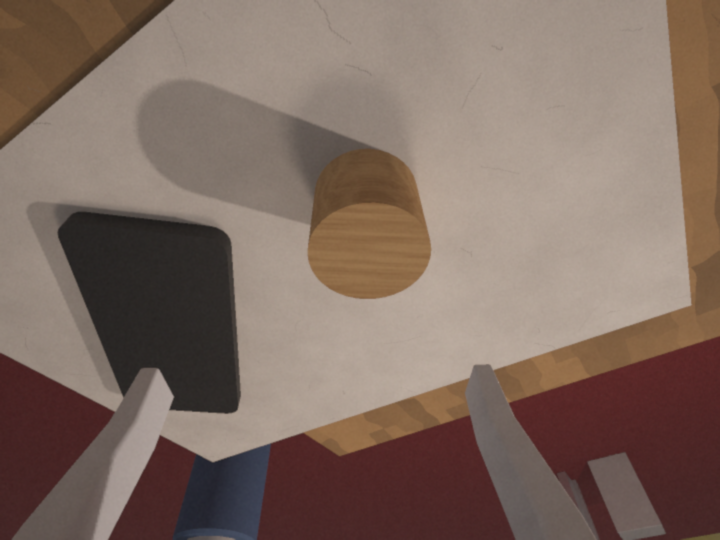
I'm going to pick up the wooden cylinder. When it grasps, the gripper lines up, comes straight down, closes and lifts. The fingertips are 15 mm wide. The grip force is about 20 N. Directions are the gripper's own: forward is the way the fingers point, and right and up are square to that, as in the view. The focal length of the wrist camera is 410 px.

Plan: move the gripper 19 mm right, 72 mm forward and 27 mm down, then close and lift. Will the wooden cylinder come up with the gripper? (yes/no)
no

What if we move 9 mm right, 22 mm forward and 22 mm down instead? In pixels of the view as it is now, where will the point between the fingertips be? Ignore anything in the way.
(351, 363)

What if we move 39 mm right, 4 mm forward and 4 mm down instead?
(449, 376)

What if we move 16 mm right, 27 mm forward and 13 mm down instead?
(369, 336)

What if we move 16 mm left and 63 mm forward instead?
(288, 246)
